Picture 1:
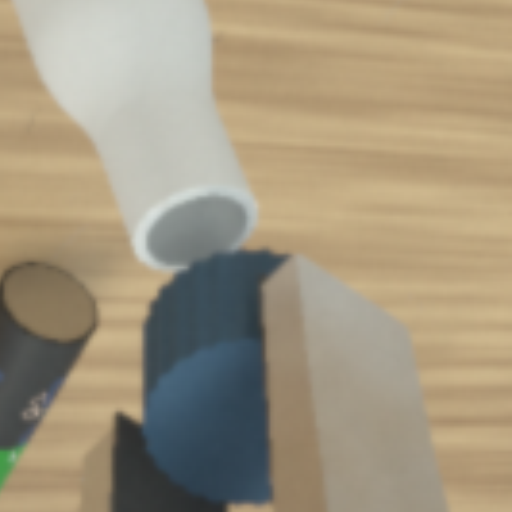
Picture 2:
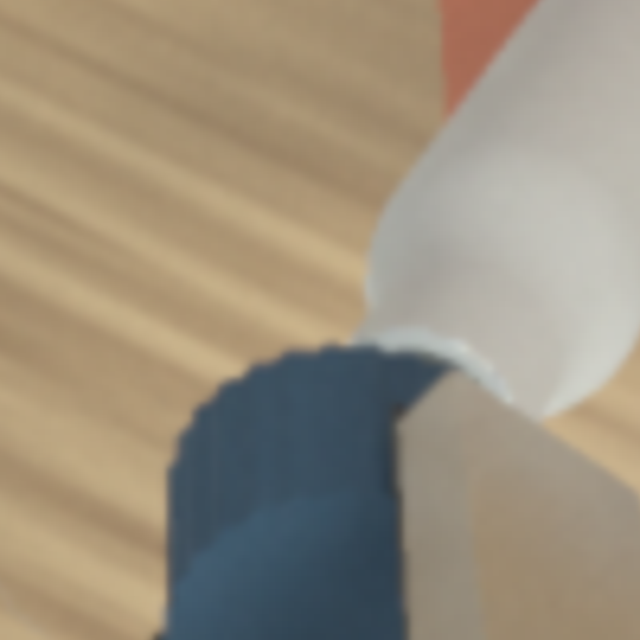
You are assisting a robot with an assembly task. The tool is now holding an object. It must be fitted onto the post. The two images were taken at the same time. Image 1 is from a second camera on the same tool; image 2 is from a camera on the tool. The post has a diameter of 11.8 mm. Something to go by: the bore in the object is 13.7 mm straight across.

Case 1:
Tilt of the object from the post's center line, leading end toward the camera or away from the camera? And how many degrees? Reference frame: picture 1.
Away, 19°

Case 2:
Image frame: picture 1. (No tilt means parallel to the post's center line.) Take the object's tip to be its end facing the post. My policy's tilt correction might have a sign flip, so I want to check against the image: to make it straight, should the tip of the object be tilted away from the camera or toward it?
The tip should be tilted toward the camera.

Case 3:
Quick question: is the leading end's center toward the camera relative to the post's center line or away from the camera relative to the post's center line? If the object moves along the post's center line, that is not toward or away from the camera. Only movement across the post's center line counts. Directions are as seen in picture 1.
Away
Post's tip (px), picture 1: [196, 231]
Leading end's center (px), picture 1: [248, 333]
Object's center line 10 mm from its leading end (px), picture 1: [252, 407]
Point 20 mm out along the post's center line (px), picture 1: [265, 407]
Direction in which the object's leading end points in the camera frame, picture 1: [0.00, -0.60, 0.80]
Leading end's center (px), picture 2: [342, 484]
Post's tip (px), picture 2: [415, 430]
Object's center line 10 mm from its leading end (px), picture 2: [348, 608]
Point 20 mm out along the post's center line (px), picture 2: [325, 577]
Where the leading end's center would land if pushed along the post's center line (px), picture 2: [392, 406]
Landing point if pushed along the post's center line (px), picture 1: [210, 236]
